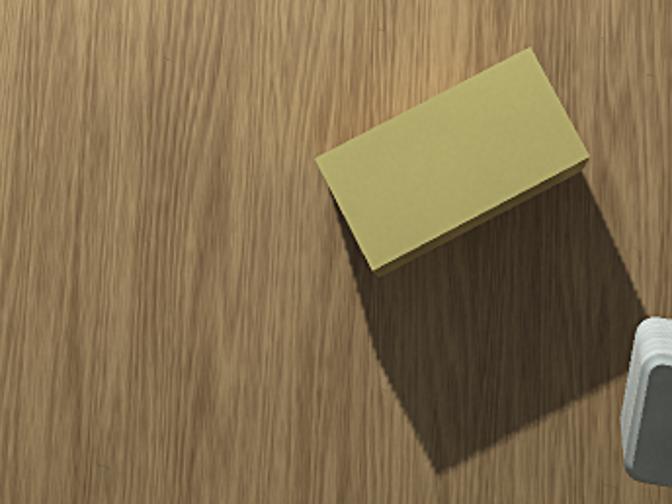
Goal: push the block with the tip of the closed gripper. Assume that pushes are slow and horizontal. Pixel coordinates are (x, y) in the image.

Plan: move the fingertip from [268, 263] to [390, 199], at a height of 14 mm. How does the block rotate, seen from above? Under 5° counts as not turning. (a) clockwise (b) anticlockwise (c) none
c
